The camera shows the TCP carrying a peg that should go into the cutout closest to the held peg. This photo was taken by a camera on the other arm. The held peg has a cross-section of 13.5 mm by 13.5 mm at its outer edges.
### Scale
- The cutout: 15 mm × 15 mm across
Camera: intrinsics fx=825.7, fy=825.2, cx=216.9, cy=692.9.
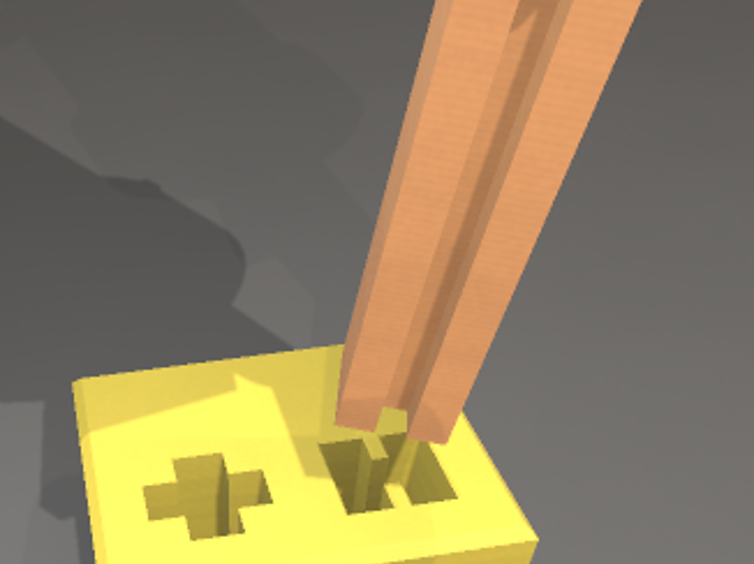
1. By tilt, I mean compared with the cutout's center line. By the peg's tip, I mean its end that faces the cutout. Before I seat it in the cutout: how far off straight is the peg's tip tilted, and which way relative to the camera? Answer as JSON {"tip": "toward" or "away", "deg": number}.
{"tip": "away", "deg": 4}
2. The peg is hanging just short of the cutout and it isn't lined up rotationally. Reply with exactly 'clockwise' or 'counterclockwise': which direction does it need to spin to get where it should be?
counterclockwise
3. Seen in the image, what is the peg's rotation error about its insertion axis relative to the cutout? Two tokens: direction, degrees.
clockwise 19
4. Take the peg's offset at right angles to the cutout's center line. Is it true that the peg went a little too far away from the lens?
No
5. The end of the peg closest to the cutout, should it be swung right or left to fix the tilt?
It should be swung right.
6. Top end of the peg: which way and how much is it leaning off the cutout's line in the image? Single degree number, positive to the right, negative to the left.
8°
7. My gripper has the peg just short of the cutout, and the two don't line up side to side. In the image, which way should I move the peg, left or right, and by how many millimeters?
Right, 0.8 mm
